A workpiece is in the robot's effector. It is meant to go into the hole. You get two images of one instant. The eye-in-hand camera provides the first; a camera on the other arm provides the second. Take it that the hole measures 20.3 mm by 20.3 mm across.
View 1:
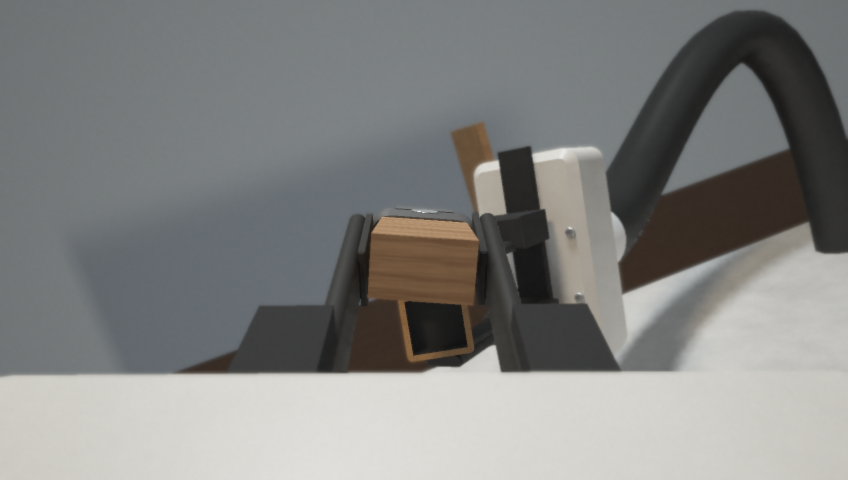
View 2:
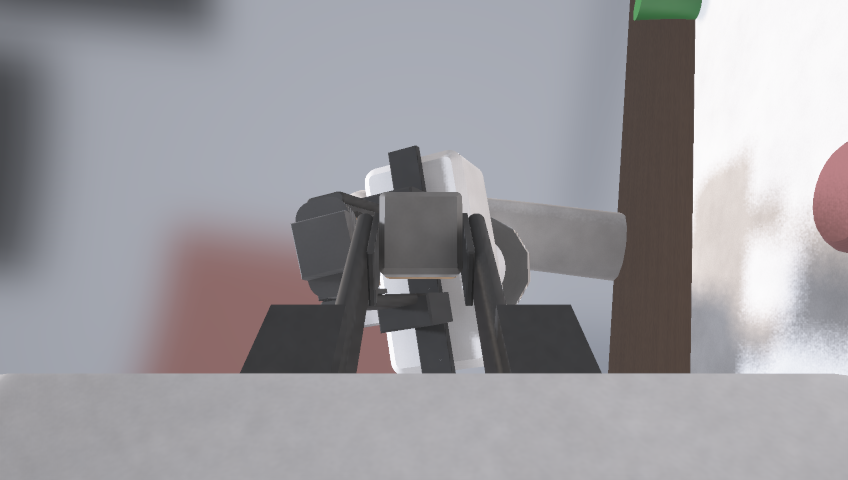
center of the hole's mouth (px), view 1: (436, 324)
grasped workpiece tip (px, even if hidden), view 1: (422, 235)
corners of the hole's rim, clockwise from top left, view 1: (404, 301), (459, 293), (467, 347), (413, 355)
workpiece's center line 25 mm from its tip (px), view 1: (422, 246)
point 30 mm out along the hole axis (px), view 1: (437, 345)
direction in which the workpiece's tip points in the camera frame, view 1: [0.00, -0.15, 0.99]
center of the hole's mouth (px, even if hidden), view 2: (420, 241)
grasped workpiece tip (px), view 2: (323, 244)
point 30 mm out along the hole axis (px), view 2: (420, 251)
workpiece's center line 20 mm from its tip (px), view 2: (336, 250)
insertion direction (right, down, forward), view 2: [0.00, -0.12, -0.99]
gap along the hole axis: 0.003 m
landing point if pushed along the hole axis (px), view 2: (321, 243)
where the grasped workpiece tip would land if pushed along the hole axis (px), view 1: (422, 234)
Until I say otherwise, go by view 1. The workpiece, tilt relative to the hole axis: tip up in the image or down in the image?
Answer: up
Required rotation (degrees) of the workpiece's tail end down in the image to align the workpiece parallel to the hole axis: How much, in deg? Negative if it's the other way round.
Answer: -4
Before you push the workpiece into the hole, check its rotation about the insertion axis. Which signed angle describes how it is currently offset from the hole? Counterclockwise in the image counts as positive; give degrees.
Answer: -13°
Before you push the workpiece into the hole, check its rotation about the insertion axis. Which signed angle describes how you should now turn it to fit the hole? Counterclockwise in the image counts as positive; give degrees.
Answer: +13°
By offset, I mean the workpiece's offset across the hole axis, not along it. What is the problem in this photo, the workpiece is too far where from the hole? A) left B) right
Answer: A
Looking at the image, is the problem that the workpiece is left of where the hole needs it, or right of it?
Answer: It's left of it.
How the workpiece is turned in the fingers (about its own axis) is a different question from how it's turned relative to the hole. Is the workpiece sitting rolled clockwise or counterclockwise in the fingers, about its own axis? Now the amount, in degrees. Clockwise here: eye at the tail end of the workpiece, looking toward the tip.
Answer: 4° clockwise
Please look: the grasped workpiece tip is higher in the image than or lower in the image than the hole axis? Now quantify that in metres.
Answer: 0.033 m higher
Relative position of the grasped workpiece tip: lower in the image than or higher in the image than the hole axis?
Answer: higher
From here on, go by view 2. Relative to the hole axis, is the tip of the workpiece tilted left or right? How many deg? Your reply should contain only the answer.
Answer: 4° left
